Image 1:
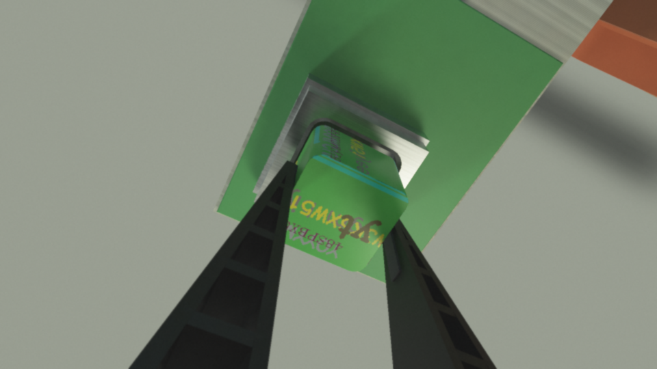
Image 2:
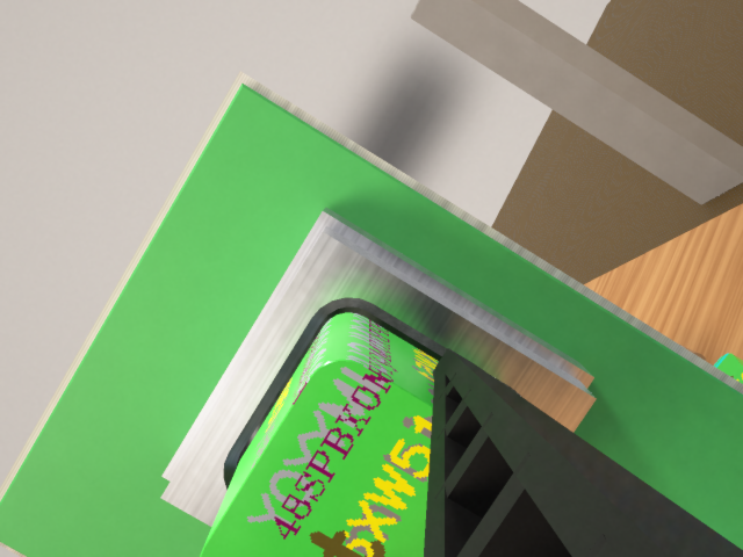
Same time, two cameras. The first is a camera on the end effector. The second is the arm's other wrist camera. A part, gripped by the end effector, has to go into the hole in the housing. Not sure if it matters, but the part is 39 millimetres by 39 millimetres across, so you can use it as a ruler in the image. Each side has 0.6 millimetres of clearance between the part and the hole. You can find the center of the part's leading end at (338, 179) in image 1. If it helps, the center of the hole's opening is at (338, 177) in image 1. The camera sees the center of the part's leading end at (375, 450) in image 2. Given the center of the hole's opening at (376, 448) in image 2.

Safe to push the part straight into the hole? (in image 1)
Yes. It's lined up and straight, so guide it straight in.
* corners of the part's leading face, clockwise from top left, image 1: (317, 120), (400, 161), (355, 230), (278, 196)
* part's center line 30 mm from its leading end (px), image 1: (338, 214)
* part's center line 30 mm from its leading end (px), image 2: (377, 527)
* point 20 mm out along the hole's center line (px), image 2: (377, 495)
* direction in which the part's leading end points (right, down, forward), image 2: [0.00, -0.15, 0.99]
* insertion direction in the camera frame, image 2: [0.00, -0.15, 0.99]
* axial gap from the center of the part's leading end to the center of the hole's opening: 1.2 mm
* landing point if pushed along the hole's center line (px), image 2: (375, 447)
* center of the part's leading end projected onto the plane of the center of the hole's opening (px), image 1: (338, 178)
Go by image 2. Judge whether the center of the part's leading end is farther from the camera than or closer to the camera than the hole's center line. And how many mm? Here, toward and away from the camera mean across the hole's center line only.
closer, 0.2 mm
